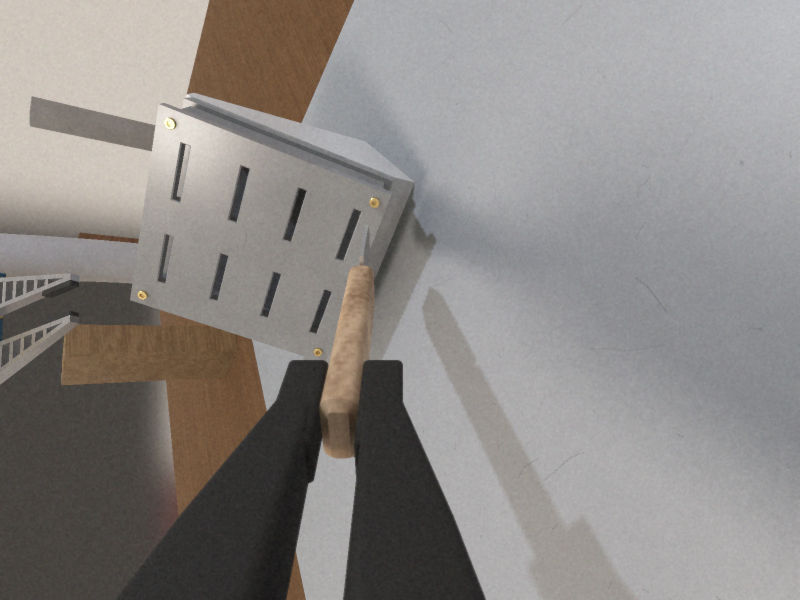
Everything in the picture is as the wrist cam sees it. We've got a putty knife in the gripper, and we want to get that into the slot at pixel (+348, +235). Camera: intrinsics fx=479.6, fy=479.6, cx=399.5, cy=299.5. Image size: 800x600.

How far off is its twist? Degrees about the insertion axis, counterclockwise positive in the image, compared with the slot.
+22
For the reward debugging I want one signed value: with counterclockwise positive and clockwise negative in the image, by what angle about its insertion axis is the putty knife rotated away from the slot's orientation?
22°
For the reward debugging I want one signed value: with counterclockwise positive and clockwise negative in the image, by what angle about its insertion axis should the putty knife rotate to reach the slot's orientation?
-22°
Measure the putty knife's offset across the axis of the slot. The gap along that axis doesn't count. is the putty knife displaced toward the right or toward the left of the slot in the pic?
toward the right
